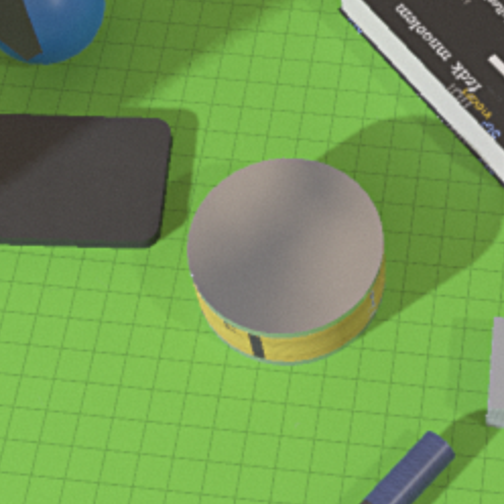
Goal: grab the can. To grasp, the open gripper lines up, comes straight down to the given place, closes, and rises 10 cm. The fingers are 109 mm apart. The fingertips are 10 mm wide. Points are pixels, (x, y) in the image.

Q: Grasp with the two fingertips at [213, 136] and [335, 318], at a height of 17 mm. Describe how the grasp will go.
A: A finger hits the can on the way in.
